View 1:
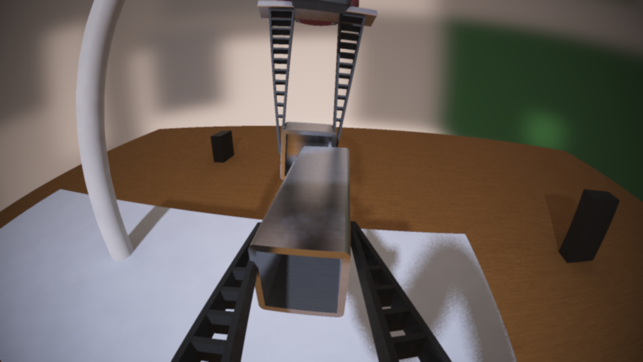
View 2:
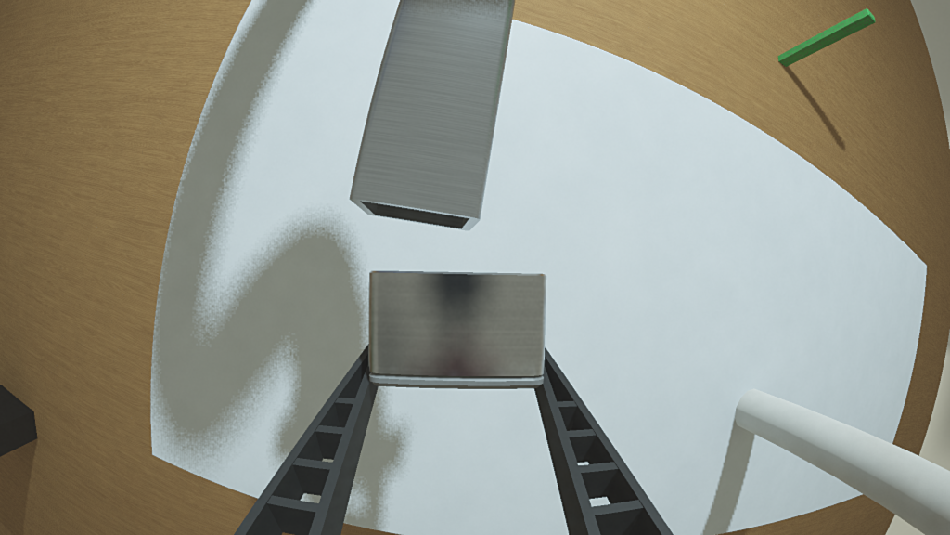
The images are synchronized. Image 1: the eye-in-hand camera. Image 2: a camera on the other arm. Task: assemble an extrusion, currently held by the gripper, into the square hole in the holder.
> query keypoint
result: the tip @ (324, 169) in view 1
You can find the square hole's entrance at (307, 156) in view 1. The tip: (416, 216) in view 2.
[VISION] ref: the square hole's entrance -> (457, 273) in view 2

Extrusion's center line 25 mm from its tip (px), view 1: (321, 185)
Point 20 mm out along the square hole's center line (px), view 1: (307, 168)
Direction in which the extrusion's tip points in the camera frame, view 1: [0.10, -0.41, 0.91]
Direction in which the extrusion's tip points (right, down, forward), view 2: [-0.16, 0.99, 0.00]
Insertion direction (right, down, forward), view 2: [-0.02, 1.00, -0.02]
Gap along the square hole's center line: 14.4 mm
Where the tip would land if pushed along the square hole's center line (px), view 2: (414, 273)
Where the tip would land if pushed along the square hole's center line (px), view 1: (323, 161)
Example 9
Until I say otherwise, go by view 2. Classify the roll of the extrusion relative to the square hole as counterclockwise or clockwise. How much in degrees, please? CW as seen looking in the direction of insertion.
Counterclockwise, 4°
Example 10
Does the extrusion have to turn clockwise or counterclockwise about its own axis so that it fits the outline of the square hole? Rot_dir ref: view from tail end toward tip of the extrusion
Clockwise
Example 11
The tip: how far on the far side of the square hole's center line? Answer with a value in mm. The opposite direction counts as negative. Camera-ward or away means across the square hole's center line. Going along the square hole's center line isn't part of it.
3.0
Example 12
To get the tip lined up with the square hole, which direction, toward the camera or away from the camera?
Toward
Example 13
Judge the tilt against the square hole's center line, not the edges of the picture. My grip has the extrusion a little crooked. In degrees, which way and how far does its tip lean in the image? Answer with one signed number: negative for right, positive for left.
8°
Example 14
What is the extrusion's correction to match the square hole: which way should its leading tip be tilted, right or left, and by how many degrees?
Right, 8 degrees
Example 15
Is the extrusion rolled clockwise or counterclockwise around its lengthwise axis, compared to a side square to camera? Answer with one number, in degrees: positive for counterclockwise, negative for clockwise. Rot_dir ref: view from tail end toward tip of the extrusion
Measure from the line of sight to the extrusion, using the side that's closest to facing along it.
-4
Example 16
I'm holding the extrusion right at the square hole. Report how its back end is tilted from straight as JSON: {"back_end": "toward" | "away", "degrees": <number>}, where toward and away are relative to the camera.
{"back_end": "toward", "degrees": 2}
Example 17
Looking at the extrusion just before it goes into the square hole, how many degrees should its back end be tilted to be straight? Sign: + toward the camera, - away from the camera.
-2°
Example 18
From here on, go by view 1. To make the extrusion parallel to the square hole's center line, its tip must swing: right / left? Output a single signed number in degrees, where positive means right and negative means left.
-8
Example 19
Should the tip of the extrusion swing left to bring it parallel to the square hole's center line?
Yes
